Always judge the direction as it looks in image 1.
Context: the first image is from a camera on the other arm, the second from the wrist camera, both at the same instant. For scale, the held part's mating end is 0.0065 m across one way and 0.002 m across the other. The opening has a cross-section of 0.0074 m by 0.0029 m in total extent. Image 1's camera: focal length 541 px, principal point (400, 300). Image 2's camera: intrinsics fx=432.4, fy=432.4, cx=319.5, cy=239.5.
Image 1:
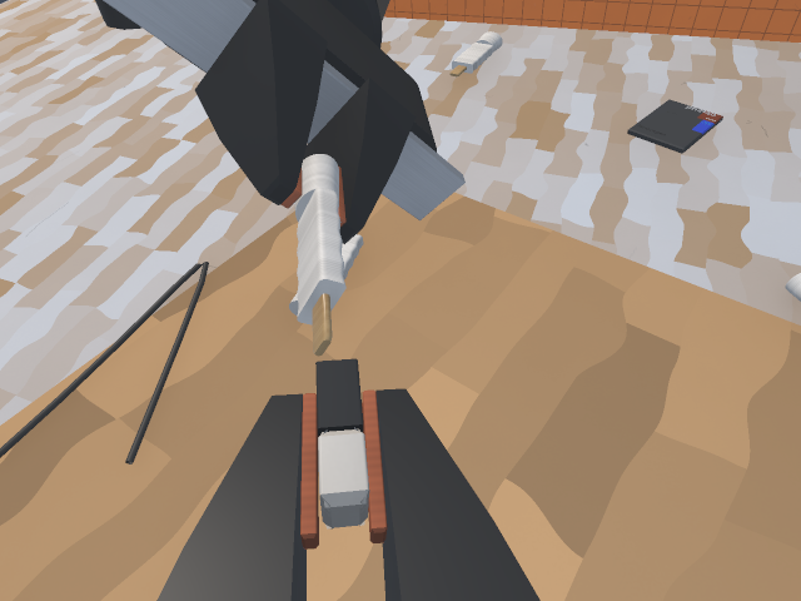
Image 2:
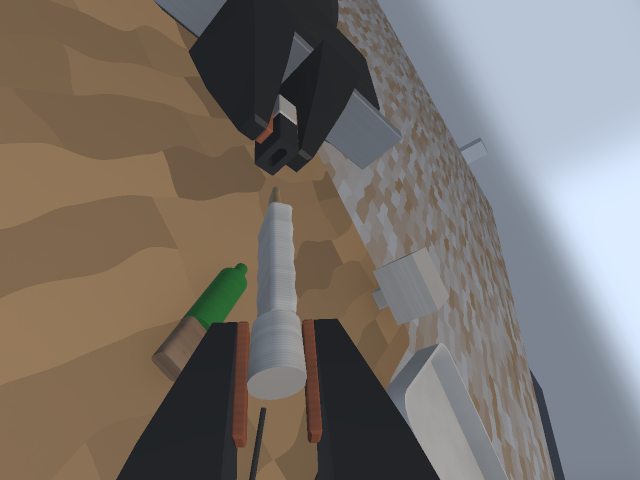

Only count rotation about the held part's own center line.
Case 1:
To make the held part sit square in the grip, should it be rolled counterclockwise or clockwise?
clockwise

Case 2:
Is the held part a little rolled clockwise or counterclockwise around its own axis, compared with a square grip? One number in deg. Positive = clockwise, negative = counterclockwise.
-16

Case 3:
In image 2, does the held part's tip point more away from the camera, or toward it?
away
